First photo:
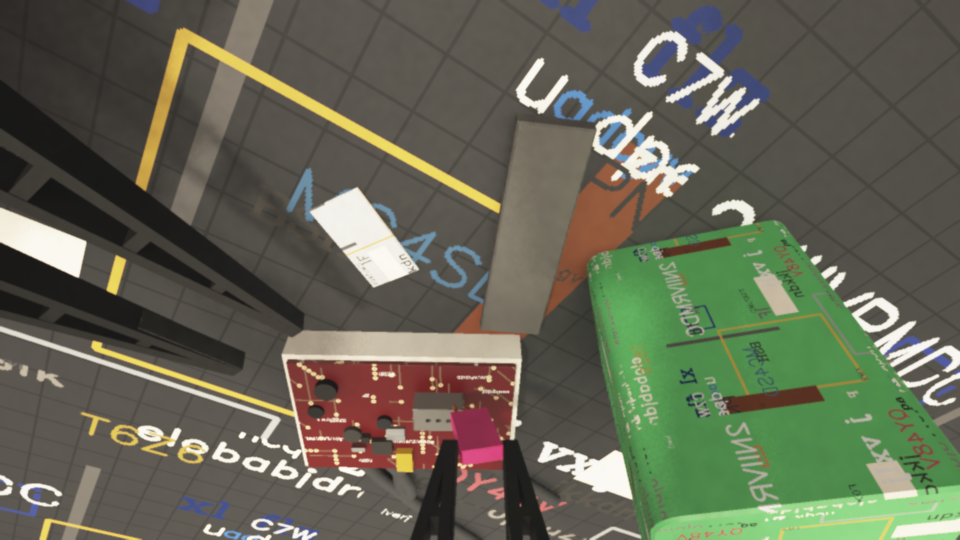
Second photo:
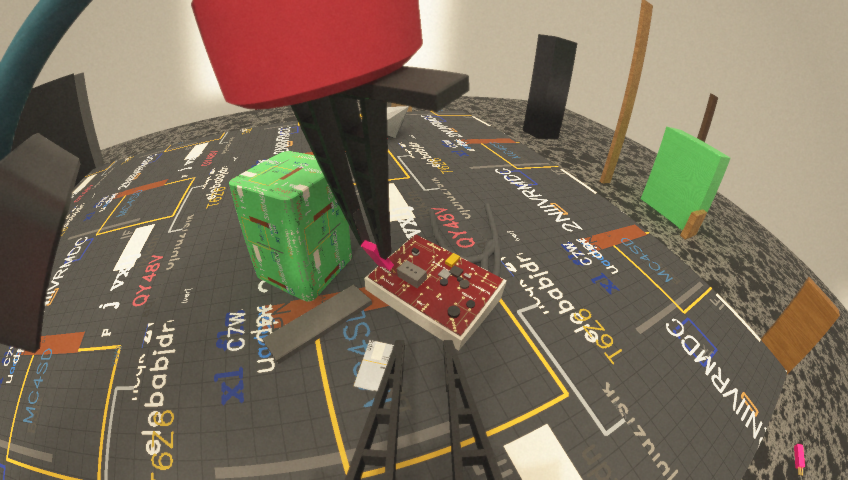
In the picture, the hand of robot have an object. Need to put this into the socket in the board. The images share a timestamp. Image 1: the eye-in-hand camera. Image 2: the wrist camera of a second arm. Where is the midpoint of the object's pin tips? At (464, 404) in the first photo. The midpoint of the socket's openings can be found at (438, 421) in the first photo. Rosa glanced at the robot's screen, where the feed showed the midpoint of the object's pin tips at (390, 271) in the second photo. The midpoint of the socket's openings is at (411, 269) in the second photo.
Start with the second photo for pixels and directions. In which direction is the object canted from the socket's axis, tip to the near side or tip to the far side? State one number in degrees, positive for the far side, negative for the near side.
5

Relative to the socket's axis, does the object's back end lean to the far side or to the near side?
near side

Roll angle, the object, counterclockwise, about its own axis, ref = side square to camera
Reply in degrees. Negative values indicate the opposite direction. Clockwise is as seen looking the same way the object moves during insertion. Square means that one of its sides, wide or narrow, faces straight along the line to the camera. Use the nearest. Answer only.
19

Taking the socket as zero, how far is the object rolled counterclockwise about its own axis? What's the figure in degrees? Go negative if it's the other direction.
2

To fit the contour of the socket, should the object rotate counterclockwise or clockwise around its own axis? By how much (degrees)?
clockwise, 2°
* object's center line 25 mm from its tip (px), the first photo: (480, 446)
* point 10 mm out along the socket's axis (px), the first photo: (436, 444)
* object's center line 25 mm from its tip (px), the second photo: (372, 249)
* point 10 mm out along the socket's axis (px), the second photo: (410, 259)
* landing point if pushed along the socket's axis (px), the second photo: (391, 273)
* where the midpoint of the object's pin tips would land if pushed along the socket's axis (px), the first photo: (464, 399)
